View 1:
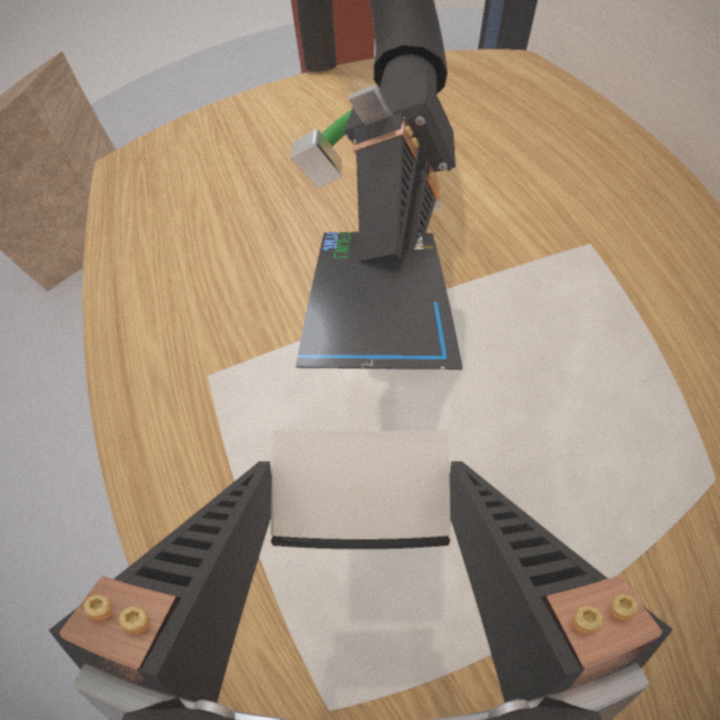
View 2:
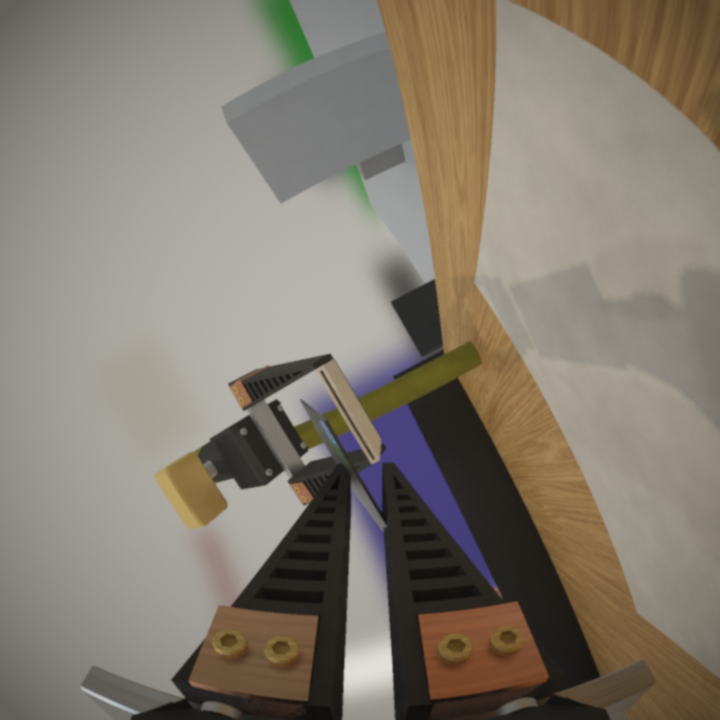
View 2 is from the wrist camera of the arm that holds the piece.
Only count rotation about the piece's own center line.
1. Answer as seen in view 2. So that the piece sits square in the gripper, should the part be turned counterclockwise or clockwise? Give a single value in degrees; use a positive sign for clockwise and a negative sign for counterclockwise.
28

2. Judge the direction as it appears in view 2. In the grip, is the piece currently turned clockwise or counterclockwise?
Counterclockwise

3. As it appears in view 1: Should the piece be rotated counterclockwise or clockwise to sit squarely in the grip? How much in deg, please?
28 degrees counterclockwise

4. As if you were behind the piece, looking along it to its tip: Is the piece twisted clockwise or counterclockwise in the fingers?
Counterclockwise
